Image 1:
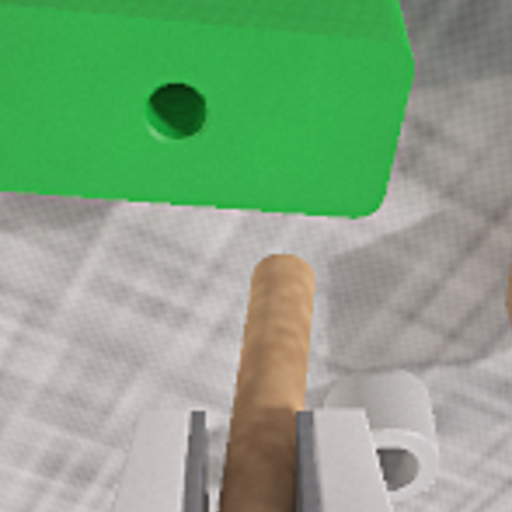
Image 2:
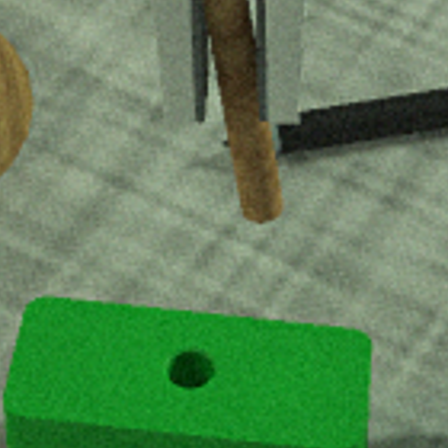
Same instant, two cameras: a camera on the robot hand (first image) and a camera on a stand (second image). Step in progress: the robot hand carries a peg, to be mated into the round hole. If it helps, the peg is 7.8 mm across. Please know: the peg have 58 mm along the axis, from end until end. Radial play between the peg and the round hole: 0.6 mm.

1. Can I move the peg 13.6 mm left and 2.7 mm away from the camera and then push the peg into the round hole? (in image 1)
Not yet. Swing the peg's back end 7° right, pivoting on its leading end. Then make that move, and push it straight in.
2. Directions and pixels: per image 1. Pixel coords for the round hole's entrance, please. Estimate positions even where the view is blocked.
[176, 113]
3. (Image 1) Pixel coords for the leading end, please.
[283, 280]
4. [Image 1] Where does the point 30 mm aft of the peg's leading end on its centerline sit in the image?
[262, 456]
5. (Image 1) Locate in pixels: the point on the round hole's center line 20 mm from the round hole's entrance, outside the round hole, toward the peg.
[175, 192]
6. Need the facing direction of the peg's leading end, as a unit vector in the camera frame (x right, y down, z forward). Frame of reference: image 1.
[0.09, -0.75, 0.65]
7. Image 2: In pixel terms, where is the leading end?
[262, 207]
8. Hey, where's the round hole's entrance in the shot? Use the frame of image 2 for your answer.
[190, 368]
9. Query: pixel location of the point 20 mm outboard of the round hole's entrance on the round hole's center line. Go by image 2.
[188, 300]
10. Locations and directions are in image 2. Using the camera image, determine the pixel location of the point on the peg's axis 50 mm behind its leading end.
[226, 7]
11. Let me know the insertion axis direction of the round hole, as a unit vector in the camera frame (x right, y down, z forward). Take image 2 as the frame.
[-0.01, 0.69, 0.72]
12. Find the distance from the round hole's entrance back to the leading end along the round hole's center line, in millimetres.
43.2 mm
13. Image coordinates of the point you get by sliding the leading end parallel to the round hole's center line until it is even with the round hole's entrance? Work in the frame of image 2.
[261, 357]
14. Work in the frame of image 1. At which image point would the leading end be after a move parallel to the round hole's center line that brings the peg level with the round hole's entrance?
[268, 94]
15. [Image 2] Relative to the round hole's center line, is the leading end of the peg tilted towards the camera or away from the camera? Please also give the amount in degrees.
towards, 1°
